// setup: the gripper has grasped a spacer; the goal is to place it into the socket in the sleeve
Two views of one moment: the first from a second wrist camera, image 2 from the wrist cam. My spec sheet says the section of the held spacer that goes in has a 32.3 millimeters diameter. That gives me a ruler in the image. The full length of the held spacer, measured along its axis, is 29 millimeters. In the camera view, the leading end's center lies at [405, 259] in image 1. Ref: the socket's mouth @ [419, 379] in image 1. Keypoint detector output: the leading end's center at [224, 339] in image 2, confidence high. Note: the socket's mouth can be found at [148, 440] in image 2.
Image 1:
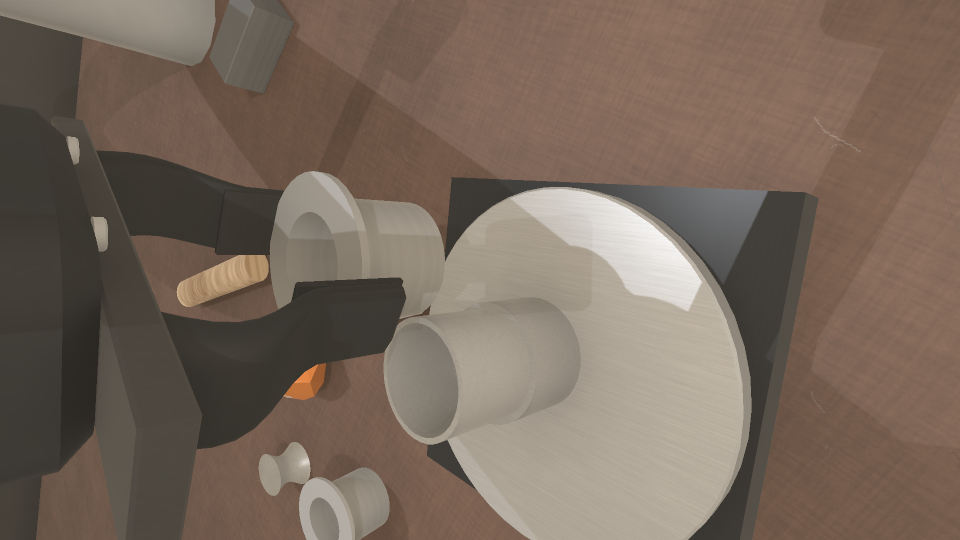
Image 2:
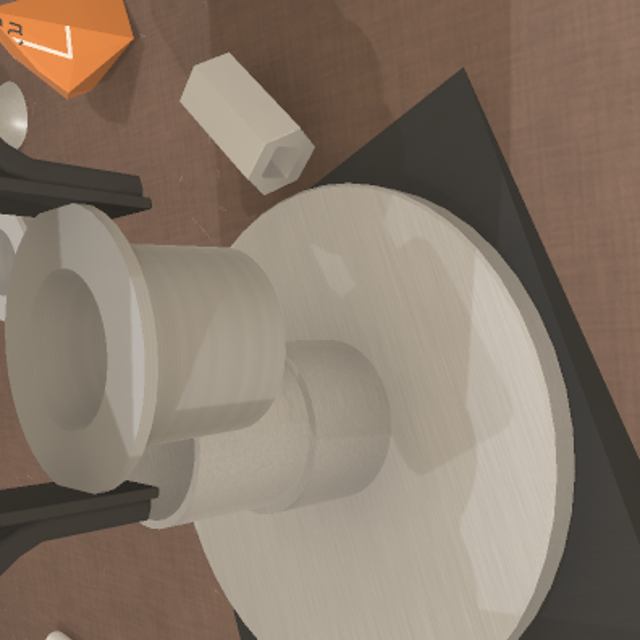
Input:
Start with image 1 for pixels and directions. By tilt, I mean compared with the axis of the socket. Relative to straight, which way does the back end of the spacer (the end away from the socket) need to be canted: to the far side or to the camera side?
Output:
Far side
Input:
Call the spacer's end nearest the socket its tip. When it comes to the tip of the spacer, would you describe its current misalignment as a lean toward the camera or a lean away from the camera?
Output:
Away
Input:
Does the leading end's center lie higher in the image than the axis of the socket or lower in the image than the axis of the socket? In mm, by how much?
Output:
higher, 34.7 mm
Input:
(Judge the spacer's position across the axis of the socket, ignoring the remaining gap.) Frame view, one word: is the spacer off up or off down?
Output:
up
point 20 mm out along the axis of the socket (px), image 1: [357, 395]
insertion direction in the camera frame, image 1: [0.70, -0.03, 0.71]
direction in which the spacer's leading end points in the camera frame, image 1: [0.67, -0.05, 0.74]
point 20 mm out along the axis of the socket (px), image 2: [53, 451]
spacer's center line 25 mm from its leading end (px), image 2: [93, 348]
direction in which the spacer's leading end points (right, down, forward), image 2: [0.70, -0.07, 0.71]
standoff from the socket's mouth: 1.5 mm
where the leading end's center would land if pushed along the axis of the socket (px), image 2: [231, 339]
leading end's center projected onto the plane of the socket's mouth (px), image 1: [410, 259]
